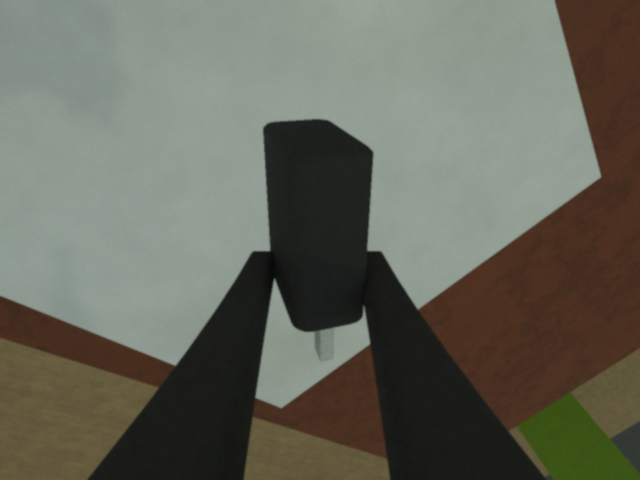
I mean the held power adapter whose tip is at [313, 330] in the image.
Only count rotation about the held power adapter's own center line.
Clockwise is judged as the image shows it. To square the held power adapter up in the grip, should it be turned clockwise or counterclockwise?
Clockwise

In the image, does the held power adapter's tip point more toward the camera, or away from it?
Away

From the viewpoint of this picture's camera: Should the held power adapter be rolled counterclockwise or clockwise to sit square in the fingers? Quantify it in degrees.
Clockwise, 16.6°

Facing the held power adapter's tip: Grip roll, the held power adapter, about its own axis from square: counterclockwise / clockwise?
Clockwise
